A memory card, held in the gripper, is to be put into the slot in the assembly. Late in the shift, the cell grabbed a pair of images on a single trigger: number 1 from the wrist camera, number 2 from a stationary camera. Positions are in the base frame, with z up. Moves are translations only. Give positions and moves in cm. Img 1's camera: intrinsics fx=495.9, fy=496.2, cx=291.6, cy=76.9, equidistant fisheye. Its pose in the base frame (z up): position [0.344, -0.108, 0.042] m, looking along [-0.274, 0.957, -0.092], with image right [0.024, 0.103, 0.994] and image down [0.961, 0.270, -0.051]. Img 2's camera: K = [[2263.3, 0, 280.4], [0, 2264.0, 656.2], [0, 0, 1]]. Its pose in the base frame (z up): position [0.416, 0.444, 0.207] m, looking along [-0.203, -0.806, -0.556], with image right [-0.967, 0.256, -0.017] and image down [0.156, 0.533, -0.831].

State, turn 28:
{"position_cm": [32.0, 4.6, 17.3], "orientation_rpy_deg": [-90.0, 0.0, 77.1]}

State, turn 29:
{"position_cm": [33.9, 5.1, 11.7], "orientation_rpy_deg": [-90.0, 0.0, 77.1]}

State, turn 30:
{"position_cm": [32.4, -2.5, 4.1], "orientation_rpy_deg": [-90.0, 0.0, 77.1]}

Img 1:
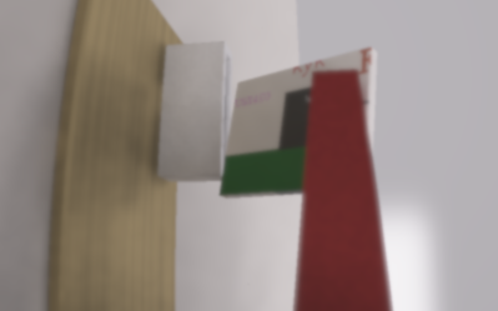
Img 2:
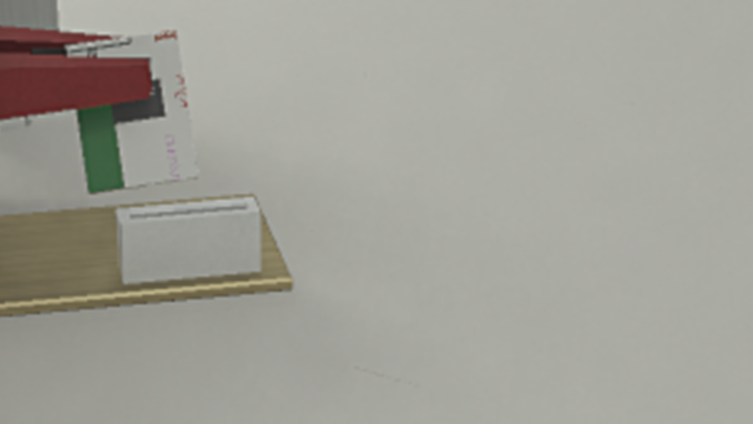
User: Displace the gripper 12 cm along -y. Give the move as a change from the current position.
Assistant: [0.0, -12.0, 0.0]

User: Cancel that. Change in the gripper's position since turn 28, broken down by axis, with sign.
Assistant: [0.4, -7.1, -13.2]

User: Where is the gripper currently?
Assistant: [32.4, -2.5, 4.1]
